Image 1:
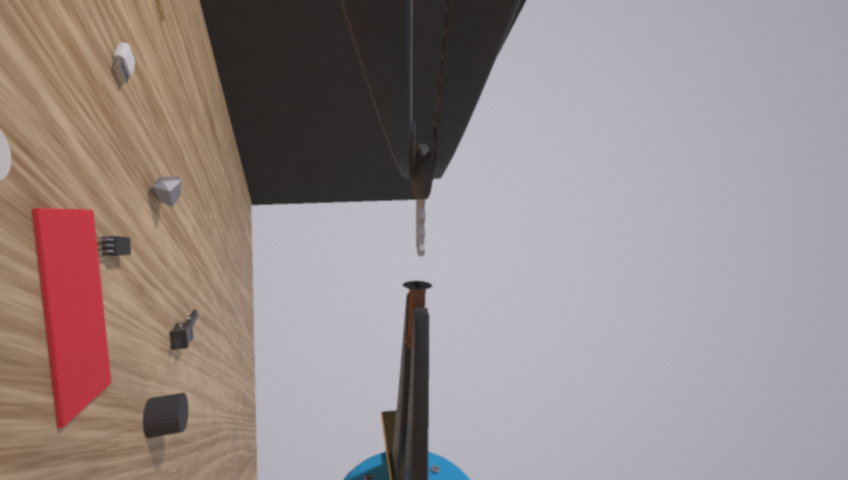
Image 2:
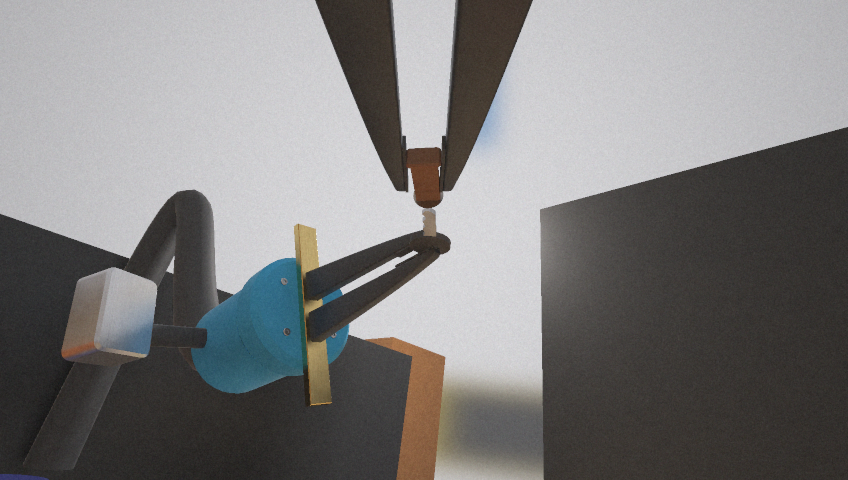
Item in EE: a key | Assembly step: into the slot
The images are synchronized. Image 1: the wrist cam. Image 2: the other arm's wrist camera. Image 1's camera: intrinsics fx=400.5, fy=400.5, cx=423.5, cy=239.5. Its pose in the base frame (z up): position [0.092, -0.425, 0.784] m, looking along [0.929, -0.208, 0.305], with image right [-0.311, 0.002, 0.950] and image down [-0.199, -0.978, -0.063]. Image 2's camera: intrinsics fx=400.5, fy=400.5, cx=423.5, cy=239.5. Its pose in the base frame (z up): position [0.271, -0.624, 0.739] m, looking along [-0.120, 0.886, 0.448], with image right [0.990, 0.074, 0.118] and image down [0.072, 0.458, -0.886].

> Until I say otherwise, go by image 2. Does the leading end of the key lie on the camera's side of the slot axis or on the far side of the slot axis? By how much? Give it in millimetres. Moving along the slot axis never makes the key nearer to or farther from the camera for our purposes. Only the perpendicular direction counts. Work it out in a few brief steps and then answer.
Image 2: tip at [427, 209], slot at [428, 195]
Image 1: tip at [420, 255], slot at [417, 285]
Let g be the gap along the axis, d the offset away from image 2's camera, and s the offset to the right in image 2
s ≈ -1.1 mm
In image 2 it looks 6.4 mm out along the axis: 0.53 g - 0.85 d = 6.4
In image 1 it looks 12.6 mm out along the axis: 0.95 g + 0.03 d + 0.31 s = 12.6
Solving: g = 13.6 mm, d = 0.9 mm
=> Far side, 0.9 mm
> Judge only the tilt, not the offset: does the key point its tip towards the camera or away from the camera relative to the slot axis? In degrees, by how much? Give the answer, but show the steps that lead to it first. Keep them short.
Tip at [427, 209]
30 mm back along its center line: [429, 239]
If it were straight, that would be at [431, 237]
The difference has a component of 1.9 px towards the camera
At about 1.7 px/mm, that's 1.9 / 1.7 = 1.1 mm
Its rear end leans asin(1.1 / 30) = 2° that way, so its tip points away from the camera
=> Away, 2°
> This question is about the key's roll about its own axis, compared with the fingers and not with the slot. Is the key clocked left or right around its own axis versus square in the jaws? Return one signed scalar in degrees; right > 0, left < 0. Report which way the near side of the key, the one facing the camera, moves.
-16
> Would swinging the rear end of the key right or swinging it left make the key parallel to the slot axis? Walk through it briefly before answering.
Tip at [427, 209]
30 mm back along its center line: [429, 239]
If it were straight, that would be at [431, 237]
The difference has a component of 2.1 px left
At about 1.89 px/mm, that's 2.1 / 1.89 = 1.1 mm
Its rear end leans asin(1.1 / 30) = 2° that way, so its tip points right
=> Right
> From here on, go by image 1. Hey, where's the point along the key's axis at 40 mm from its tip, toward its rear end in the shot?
[420, 160]
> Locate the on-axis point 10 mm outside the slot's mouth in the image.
[418, 262]
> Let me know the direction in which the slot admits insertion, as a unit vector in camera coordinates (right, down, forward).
[-0.03, 0.98, 0.20]
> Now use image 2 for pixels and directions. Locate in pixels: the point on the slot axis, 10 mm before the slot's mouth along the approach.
[429, 206]
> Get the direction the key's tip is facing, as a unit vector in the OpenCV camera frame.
[-0.04, -0.47, -0.88]
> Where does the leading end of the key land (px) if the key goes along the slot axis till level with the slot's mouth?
[425, 193]
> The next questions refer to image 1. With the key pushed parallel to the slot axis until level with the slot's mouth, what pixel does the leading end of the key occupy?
[419, 285]
